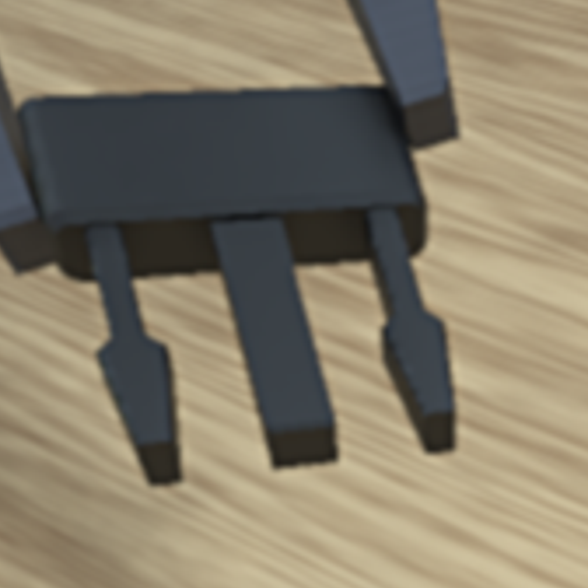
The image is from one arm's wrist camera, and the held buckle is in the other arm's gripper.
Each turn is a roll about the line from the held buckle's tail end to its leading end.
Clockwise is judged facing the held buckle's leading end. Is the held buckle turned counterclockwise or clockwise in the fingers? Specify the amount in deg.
12° clockwise
